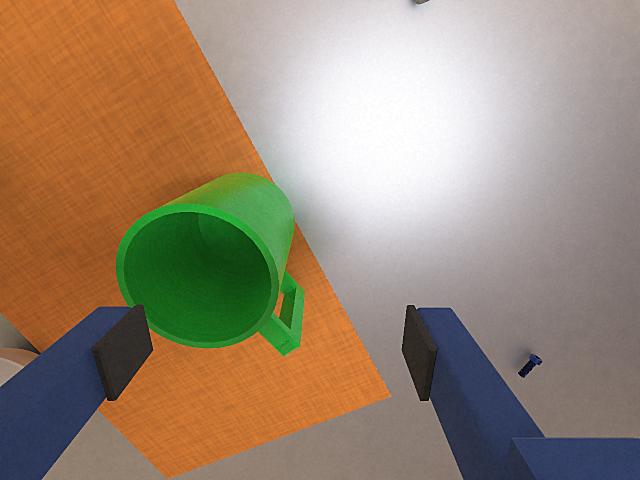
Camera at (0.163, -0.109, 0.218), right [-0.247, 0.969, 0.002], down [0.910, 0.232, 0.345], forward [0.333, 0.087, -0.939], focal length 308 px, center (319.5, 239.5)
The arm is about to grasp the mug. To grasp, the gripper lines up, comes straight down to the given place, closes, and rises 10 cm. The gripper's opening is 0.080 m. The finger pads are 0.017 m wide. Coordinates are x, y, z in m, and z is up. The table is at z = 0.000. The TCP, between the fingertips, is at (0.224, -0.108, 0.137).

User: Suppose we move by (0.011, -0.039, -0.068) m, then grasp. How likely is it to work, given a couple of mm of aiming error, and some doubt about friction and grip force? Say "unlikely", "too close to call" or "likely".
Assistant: likely

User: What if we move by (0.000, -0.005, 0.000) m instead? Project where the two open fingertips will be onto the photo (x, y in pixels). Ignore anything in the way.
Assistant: (133, 324) and (389, 325)

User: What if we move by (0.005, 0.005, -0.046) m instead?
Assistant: (212, 277) and (385, 278)

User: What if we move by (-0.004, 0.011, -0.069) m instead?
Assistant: (240, 245) and (392, 245)

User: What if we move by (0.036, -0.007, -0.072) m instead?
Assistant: (198, 298) and (338, 299)

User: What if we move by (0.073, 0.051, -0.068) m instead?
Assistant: (283, 373) and (413, 373)

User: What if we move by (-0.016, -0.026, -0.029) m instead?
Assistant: (122, 232) and (333, 233)

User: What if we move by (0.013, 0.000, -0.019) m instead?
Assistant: (172, 326) and (379, 326)
